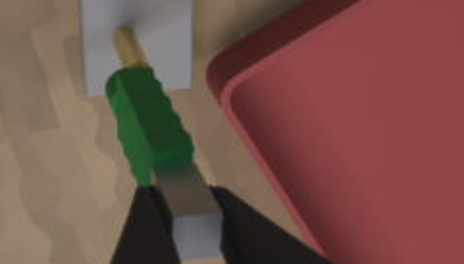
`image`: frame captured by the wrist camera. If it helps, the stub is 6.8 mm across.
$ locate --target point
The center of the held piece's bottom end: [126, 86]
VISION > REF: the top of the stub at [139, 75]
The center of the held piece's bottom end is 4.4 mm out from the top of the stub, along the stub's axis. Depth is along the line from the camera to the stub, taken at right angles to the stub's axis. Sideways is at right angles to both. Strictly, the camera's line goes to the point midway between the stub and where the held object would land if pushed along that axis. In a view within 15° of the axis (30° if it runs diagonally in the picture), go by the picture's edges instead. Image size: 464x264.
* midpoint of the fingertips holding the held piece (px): [178, 194]
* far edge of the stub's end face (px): [142, 84]
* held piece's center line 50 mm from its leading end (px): [179, 199]
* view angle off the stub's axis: 23.0°
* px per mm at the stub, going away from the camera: 3.7
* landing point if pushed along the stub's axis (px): [124, 80]
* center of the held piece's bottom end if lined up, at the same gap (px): [142, 82]
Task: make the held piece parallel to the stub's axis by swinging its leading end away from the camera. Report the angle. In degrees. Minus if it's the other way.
+5.2
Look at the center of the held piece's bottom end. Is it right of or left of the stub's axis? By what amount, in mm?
left, 3.9 mm
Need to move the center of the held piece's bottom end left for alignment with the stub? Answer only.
no
